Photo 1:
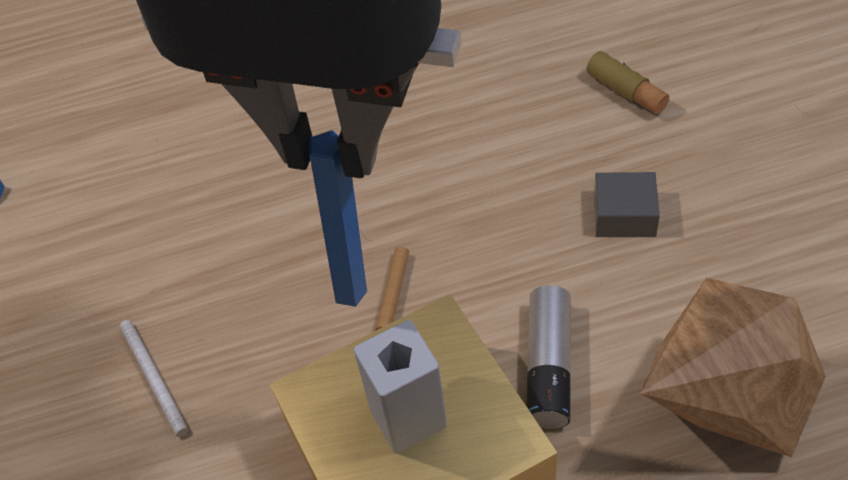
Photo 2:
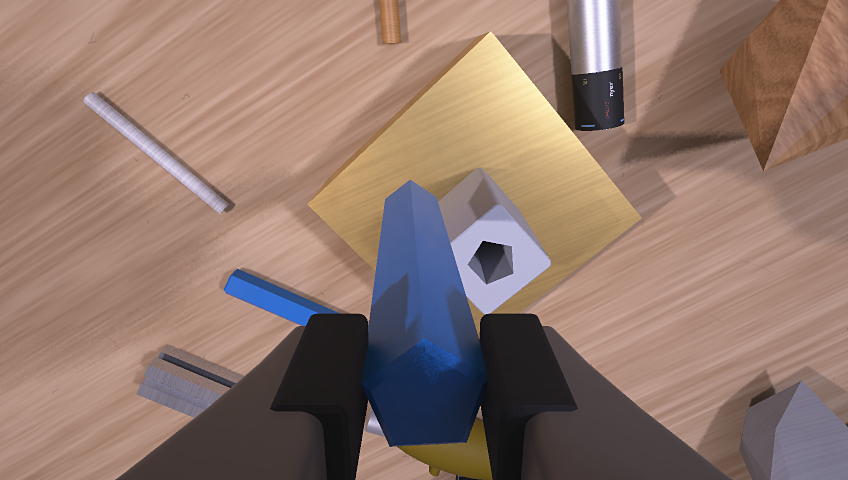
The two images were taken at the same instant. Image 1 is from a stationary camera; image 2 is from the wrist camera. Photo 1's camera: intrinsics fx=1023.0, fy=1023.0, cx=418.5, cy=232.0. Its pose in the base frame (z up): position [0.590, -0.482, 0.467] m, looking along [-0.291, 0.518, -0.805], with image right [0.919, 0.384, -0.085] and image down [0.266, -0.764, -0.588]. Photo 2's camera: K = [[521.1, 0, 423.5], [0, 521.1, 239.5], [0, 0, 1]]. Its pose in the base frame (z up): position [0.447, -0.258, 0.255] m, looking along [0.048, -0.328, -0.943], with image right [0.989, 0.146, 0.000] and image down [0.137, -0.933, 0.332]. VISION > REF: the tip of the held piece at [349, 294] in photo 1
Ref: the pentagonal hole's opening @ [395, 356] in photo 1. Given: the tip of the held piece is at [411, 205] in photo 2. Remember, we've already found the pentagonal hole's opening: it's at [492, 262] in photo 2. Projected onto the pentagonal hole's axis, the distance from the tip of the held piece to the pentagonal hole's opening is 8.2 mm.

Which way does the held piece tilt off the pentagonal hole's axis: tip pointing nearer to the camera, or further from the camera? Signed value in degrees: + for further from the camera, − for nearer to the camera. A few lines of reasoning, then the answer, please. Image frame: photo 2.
Tip at [411, 205]
50 mm back along its center line: [416, 269]
If it were straight, that would be at [404, 279]
The difference has a component of 7.8 px nearer to the camera
At about 5.1 px/mm, that's 7.8 / 5.1 = 1.5 mm
Its back end leans asin(1.5 / 50) = 2° that way, so its tip points further from the camera
Answer: 2
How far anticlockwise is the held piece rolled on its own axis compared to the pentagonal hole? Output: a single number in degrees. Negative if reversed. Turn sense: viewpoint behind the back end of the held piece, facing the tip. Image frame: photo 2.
-23
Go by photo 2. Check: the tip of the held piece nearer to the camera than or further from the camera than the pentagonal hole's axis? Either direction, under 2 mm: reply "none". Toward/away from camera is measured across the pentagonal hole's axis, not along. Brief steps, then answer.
Photo 2: tip at [411, 205], pentagonal hole at [492, 262]
Photo 1: tip at [349, 294], pentagonal hole at [395, 356]
Let g be the gap along the axis, d the offset away from photo 2's camera, and s the offset to the right in photo 2
s ≈ -20.2 mm
In photo 2 it looks -21.5 mm out along the axis: 0.39 g + 0.91 d + 0.15 s = -21.5
In photo 1 it looks 28.7 mm out along the axis: 0.5 g - 0.84 d - 0.23 s = 28.7
Solving: g = 8.1 mm, d = -23.8 mm
Answer: nearer
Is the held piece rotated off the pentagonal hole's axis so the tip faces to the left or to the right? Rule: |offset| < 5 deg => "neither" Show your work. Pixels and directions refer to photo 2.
Tip at [411, 205]
50 mm back along its center line: [416, 269]
If it were straight, that would be at [404, 279]
The difference has a component of 13.3 px to the right
At about 5.49 px/mm, that's 13.3 / 5.49 = 2.4 mm
Its back end leans asin(2.4 / 50) = 3° that way, so its tip points to the left
Answer: neither
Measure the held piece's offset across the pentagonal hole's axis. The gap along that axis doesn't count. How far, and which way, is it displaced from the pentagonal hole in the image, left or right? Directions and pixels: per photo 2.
20.2 mm left
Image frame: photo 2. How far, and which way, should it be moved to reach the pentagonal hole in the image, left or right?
20.2 mm right
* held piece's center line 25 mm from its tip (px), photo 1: [344, 258]
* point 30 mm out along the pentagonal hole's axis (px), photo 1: [387, 317]
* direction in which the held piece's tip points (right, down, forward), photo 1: [0.03, 0.61, 0.79]
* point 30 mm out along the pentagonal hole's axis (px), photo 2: [507, 307]
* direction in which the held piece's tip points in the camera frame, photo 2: [-0.04, -0.30, 0.95]
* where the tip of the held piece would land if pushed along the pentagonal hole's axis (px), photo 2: [411, 197]
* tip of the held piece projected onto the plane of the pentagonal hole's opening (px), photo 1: [352, 305]
